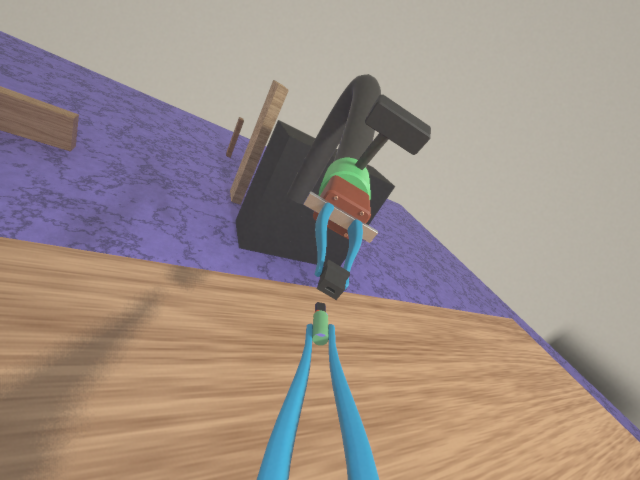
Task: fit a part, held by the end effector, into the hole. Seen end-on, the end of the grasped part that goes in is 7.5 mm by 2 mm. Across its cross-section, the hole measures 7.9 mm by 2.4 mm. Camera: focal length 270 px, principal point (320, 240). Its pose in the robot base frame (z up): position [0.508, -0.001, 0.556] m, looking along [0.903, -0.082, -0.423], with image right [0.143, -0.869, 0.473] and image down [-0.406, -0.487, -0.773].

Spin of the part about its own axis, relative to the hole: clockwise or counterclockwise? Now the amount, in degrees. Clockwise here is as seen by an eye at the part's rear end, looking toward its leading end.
Unclear from this view: somewhere between 13.0° counterclockwise and 42.0° counterclockwise. I'd look again from closer, or from another side.
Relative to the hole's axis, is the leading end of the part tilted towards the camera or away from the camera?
away
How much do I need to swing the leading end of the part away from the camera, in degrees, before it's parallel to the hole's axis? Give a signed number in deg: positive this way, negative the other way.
-10.2
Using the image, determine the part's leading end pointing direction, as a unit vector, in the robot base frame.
[0.99, 0.08, -0.13]
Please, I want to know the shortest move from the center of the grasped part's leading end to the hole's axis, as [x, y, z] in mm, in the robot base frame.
[0.0, -4.1, 0.5]
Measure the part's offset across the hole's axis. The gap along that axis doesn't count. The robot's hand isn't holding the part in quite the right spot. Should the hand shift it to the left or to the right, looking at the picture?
It should shift it to the right.
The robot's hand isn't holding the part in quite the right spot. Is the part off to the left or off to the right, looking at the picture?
It's off to the left.
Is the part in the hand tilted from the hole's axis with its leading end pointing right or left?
left
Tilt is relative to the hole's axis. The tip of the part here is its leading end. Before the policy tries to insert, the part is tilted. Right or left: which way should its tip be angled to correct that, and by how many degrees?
Right, 8.0 degrees
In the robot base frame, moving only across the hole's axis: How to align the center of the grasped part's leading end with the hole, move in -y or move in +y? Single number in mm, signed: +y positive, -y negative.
-4.1
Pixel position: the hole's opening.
(330, 289)
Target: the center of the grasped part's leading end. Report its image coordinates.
(320, 303)
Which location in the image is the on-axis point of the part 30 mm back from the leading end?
(320, 333)
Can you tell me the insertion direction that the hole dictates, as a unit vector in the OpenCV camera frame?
[0.18, -0.47, 0.86]
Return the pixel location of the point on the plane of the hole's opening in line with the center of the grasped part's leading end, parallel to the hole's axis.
(325, 287)
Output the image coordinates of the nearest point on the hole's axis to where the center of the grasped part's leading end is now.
(326, 306)
